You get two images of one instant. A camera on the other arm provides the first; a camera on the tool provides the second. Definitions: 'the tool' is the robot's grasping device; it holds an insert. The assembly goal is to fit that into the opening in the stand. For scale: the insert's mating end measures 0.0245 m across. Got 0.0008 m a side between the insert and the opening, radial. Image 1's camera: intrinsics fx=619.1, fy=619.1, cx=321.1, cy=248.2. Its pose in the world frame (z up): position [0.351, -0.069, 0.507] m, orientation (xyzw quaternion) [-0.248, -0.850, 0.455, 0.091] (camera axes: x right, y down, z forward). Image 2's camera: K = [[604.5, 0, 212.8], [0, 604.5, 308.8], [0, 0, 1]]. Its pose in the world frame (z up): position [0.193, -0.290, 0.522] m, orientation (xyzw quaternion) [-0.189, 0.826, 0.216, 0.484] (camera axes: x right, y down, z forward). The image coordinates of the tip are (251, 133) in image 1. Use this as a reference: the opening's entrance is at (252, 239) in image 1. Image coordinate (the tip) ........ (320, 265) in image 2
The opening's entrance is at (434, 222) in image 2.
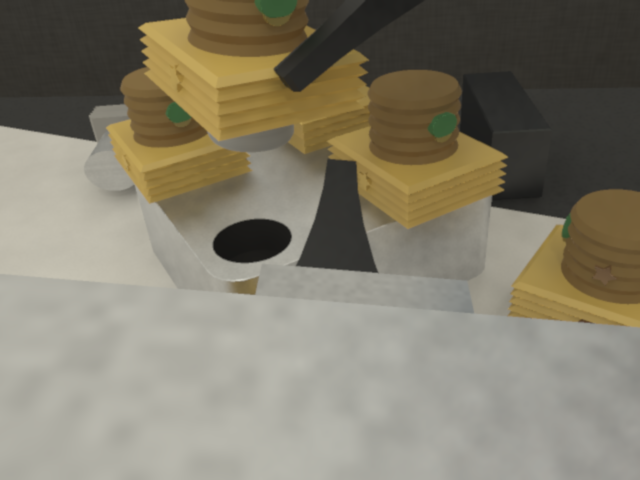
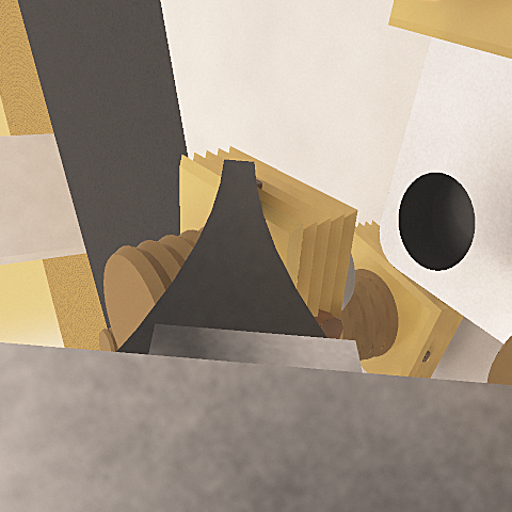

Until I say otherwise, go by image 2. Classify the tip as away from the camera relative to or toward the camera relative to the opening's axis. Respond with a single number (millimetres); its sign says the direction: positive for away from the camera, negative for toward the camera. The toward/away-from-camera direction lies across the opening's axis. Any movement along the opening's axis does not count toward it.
0.3
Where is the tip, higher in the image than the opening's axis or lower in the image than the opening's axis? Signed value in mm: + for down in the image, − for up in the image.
5.9
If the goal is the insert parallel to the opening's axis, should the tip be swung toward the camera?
Yes
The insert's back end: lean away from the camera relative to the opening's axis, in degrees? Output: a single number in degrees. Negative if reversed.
-2
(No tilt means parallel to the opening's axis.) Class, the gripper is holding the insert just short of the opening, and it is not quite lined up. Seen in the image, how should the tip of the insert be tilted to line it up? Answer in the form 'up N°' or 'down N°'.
down 6°
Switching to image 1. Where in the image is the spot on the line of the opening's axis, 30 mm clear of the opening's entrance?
(238, 156)
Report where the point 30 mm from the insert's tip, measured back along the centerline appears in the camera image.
(247, 26)
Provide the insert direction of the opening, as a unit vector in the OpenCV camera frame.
[0.07, 0.82, 0.57]
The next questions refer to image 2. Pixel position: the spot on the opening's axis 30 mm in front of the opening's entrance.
(344, 236)
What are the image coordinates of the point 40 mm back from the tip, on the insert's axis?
(173, 311)
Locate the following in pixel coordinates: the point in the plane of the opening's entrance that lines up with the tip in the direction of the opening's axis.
(436, 244)
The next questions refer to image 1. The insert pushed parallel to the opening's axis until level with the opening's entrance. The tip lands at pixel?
(267, 243)
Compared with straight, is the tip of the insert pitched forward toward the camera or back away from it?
The tip is pitched back away from the camera.
